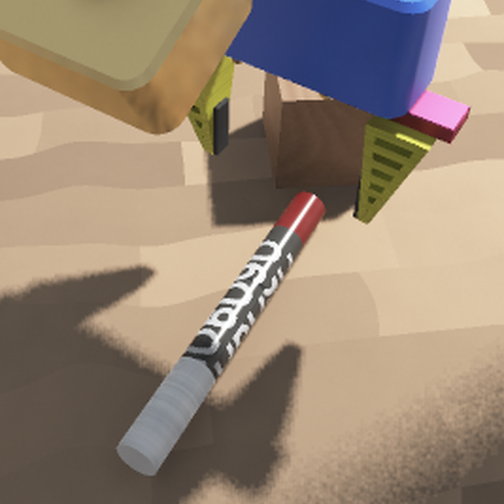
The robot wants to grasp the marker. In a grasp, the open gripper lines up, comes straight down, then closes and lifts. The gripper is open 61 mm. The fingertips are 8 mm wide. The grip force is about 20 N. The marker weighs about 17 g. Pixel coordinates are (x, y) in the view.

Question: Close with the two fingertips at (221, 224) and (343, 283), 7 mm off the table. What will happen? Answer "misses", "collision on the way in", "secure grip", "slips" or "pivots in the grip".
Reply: secure grip
